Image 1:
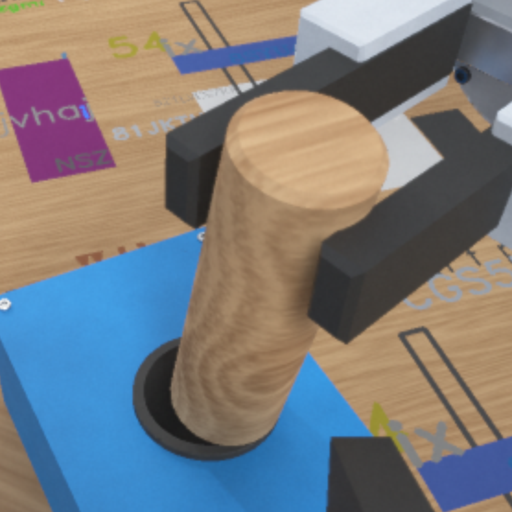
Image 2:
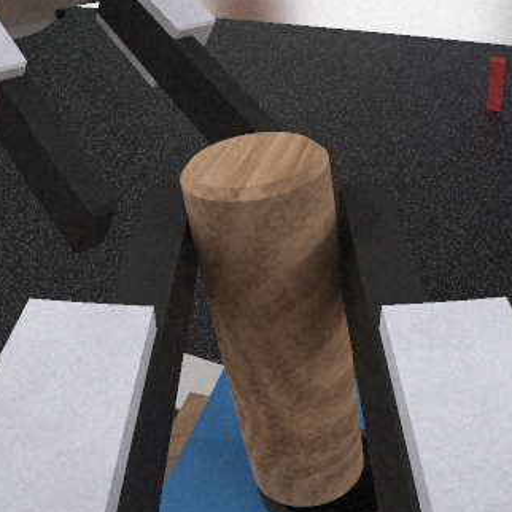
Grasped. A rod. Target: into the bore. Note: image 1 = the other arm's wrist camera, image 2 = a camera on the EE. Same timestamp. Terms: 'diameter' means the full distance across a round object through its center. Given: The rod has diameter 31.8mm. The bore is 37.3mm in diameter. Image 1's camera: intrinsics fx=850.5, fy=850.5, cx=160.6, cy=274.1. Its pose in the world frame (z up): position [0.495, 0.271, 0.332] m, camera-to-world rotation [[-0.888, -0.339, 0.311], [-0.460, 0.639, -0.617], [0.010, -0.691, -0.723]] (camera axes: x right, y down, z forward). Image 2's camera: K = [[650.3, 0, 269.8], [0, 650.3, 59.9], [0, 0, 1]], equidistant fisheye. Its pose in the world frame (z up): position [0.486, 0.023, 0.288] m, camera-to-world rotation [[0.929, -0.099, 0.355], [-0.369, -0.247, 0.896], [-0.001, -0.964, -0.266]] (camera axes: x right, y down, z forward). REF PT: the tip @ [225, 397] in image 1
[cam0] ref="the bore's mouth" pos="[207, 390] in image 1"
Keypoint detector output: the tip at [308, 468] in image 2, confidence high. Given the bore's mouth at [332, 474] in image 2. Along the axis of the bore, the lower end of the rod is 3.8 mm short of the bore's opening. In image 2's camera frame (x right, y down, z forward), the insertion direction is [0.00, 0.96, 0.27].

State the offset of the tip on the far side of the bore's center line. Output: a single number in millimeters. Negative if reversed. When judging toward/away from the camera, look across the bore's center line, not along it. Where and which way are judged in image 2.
-1.0
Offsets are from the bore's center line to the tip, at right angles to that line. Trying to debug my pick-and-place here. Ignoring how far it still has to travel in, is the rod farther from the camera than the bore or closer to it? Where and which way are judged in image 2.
Closer
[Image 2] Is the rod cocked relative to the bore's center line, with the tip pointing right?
Yes
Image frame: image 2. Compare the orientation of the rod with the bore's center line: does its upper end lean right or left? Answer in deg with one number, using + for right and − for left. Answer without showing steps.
-8
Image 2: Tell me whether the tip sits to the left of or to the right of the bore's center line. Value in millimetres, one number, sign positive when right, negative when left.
-7.0
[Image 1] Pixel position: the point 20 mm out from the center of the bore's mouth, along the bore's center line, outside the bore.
[210, 347]
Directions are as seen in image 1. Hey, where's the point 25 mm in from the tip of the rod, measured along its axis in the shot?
[240, 351]
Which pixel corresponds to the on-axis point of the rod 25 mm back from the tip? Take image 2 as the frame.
[298, 412]
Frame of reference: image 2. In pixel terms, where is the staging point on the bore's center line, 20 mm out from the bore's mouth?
[336, 431]
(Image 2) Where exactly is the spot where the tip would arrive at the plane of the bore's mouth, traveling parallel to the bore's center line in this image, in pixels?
[308, 475]
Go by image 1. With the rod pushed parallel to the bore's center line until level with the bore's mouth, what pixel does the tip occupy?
[224, 405]
